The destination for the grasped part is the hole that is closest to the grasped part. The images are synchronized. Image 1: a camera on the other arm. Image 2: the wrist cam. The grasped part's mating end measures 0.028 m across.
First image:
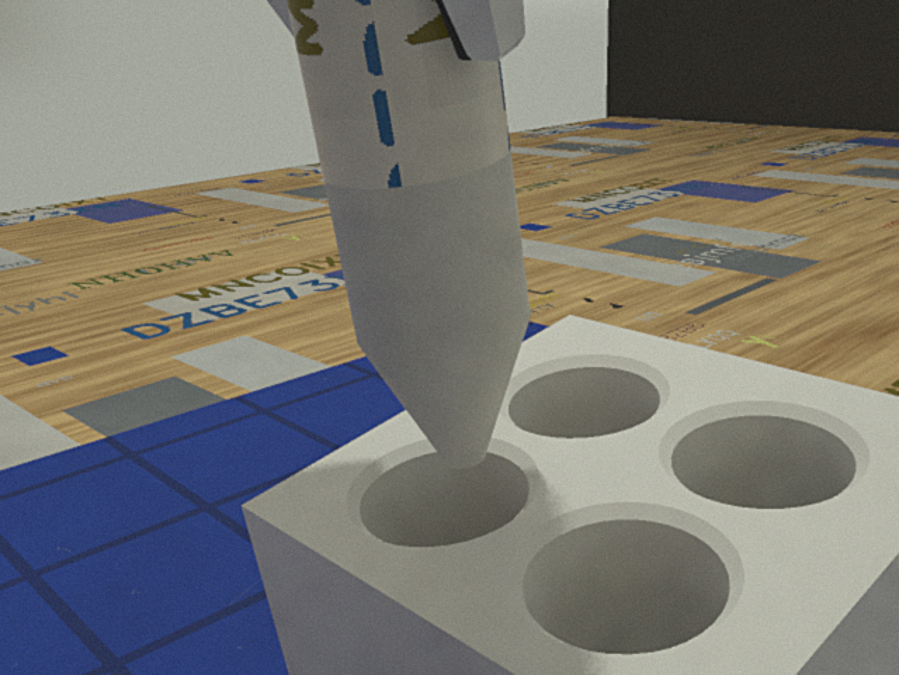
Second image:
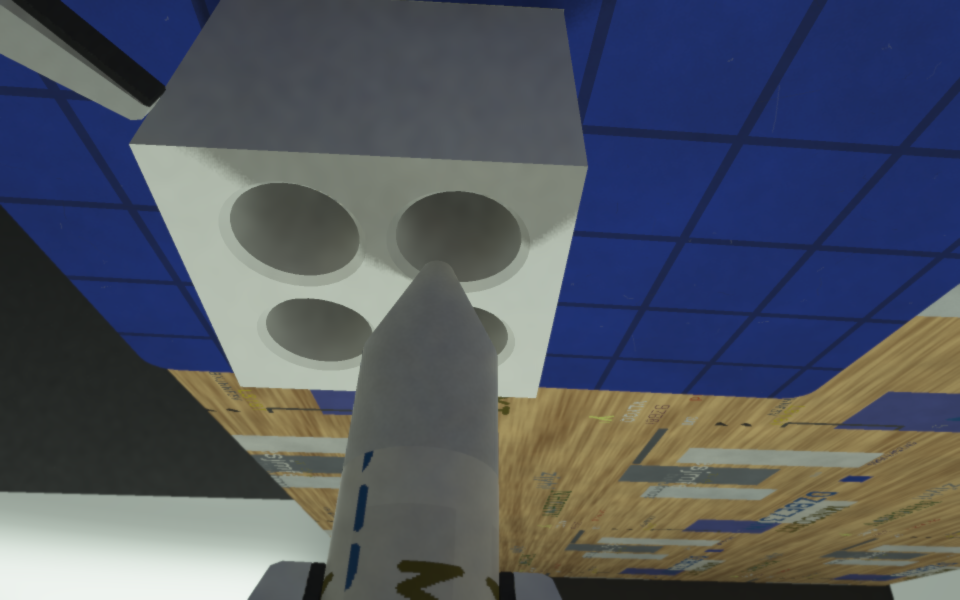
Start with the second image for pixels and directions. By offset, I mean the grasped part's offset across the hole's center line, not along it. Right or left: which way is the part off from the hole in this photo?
It's off to the left.
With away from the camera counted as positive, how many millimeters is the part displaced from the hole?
2.5 mm
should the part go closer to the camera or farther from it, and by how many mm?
closer to the camera, 2.5 mm
